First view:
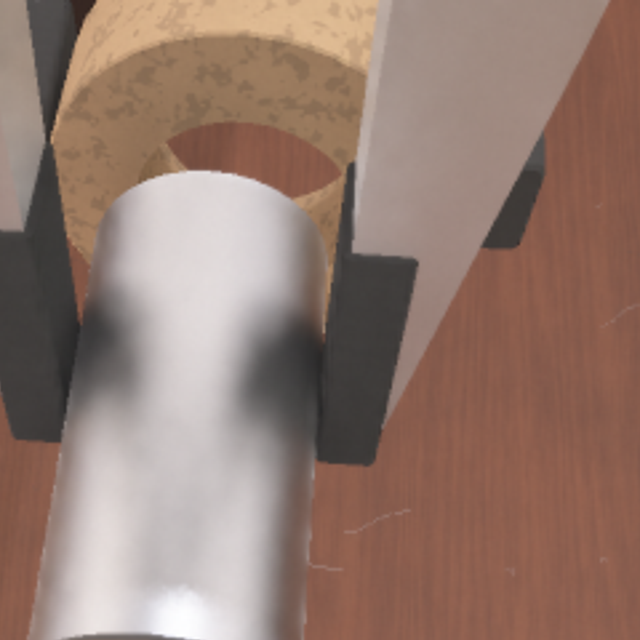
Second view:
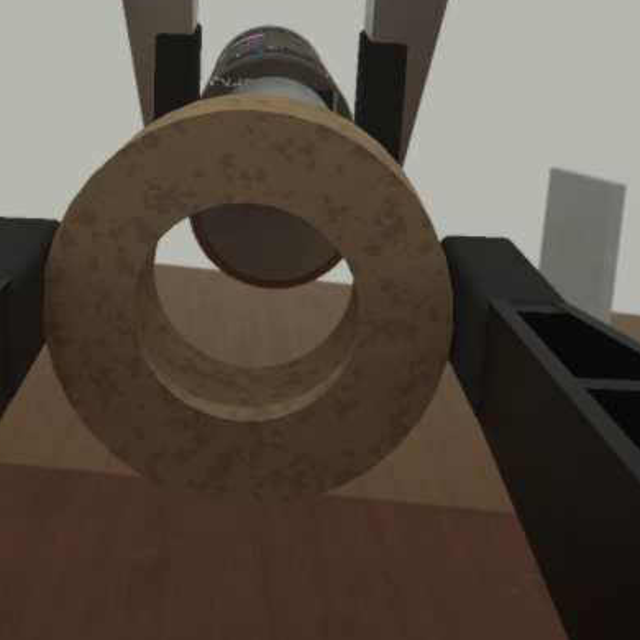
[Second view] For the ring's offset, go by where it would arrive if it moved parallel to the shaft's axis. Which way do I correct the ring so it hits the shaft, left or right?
right
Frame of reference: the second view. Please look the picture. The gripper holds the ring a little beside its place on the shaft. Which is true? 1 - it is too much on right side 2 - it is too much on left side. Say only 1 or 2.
2
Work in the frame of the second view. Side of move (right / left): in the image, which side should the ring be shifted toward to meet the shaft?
Right
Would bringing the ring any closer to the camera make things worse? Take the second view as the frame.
No
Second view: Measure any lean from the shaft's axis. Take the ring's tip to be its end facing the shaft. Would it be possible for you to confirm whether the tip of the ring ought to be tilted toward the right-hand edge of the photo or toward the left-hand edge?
It ought to be tilted toward the left-hand edge.
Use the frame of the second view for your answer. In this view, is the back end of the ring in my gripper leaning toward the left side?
Yes
